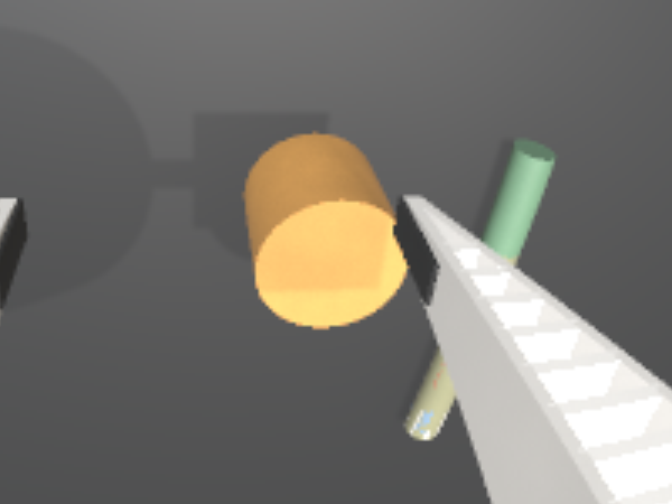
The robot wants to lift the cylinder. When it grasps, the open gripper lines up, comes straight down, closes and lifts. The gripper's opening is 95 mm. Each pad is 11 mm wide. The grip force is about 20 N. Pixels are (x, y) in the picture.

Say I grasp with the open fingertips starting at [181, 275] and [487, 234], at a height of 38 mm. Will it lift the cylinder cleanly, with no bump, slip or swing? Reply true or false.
true
